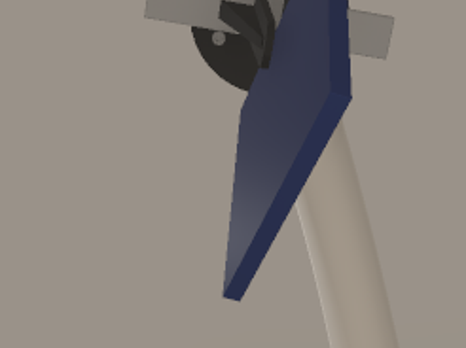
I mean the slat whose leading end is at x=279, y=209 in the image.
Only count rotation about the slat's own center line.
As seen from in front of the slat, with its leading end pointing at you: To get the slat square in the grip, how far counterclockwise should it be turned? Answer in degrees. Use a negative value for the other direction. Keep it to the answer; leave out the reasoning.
10
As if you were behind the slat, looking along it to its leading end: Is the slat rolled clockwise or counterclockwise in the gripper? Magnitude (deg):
Counterclockwise, 10°
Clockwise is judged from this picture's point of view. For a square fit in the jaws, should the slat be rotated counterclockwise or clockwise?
Counterclockwise
